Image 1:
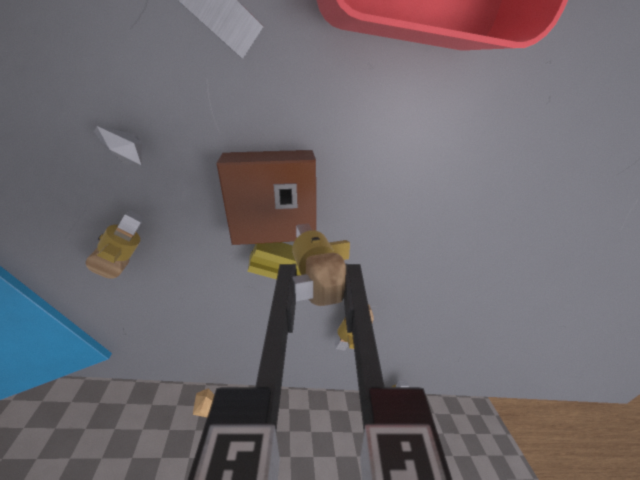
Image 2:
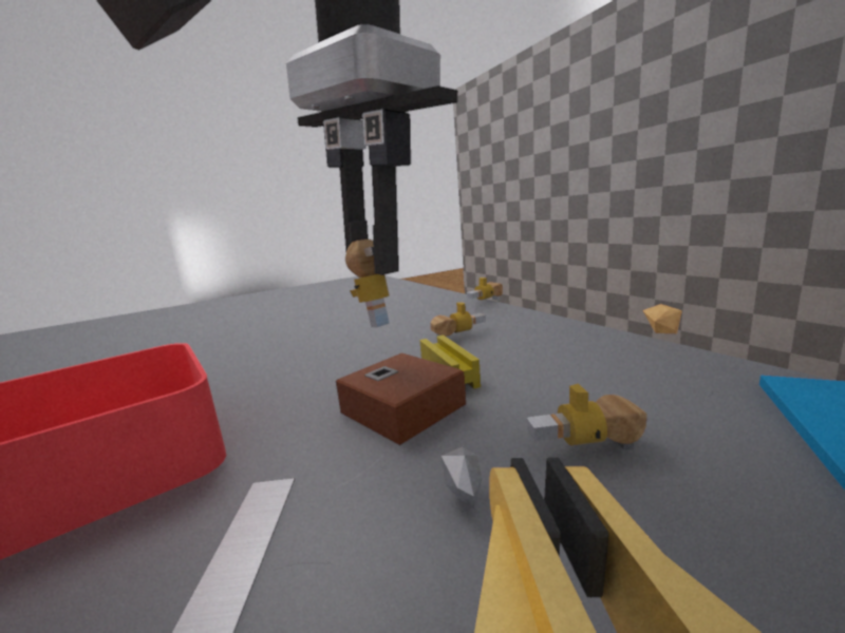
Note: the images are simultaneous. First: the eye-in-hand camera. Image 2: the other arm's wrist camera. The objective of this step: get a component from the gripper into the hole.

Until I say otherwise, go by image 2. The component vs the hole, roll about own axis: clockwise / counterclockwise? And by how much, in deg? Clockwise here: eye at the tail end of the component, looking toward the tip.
clockwise, 0.3°

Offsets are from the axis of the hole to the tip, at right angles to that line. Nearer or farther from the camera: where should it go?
nearer

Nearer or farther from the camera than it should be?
farther

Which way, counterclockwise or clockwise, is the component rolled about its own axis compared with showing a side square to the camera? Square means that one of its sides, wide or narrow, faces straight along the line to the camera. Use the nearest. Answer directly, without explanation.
counterclockwise

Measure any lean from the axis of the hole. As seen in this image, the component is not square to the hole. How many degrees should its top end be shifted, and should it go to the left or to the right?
5.5 degrees, to the right

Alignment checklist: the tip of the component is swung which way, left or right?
right

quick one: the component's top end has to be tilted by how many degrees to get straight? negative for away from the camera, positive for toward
+7.8°

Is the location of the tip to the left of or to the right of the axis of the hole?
right

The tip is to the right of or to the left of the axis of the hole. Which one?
right
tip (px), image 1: (302, 231)
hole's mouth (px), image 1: (285, 196)
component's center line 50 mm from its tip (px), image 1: (327, 283)
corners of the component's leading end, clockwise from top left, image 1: (296, 224), (308, 223), (308, 237), (296, 239)
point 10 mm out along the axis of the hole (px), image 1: (286, 203)
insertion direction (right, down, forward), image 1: [-0.12, -0.52, 0.85]
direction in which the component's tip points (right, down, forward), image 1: [-0.28, -0.51, 0.82]
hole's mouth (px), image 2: (381, 372)
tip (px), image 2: (380, 325)
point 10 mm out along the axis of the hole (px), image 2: (379, 358)
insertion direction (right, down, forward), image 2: [0.09, 0.96, 0.26]
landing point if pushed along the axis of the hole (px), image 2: (385, 364)
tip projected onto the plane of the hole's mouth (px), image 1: (299, 210)

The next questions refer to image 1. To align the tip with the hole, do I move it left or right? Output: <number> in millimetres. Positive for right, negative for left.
-8.6

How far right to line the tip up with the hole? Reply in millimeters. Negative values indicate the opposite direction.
-8.6
